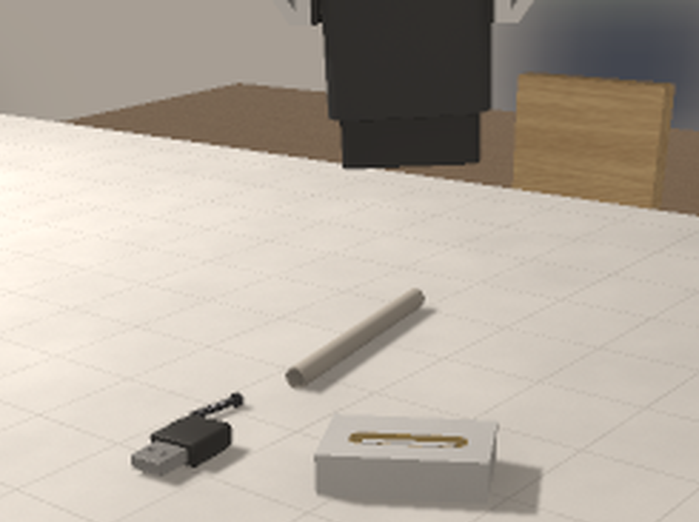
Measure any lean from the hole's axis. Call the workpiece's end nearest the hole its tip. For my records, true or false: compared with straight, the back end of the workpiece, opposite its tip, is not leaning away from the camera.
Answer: False
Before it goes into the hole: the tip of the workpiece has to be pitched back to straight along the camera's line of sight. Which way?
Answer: Away from the lens
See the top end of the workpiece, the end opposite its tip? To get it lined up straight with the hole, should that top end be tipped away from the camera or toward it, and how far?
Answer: Toward the camera, 5 degrees.
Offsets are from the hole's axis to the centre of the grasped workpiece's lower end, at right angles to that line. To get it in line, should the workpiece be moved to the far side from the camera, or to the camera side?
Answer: To the far side from the camera, 12.6 mm.
